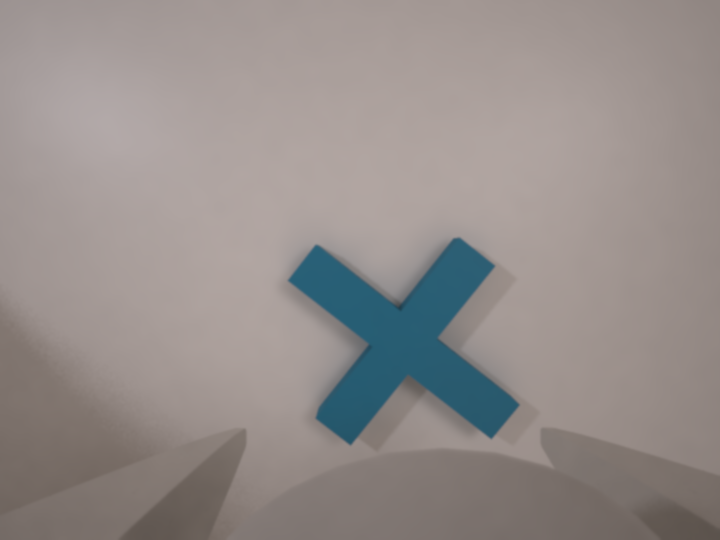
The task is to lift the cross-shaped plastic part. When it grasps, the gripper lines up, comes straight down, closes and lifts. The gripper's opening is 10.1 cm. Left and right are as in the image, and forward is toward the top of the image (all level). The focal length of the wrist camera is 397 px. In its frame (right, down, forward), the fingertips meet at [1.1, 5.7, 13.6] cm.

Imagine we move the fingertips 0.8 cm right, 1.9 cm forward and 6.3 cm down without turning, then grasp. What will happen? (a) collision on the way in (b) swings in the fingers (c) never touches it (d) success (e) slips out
d

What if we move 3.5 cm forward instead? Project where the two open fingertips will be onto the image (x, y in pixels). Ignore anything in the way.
[244, 336] and [542, 335]

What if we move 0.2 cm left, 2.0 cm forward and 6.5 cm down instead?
[280, 336] and [480, 336]
